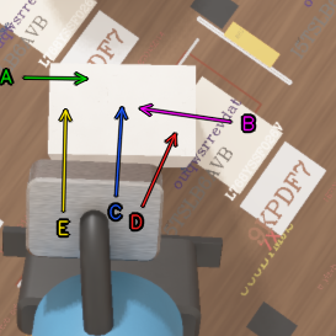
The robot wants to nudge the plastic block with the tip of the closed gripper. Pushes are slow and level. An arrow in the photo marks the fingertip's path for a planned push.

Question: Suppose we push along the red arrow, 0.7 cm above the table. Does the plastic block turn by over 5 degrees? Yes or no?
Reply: Yes

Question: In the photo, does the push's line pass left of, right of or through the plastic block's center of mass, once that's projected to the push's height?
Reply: Right of it

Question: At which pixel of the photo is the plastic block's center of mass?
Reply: [121, 117]

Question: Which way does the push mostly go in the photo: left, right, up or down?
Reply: up

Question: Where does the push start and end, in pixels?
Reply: From [142, 206] to [175, 134]
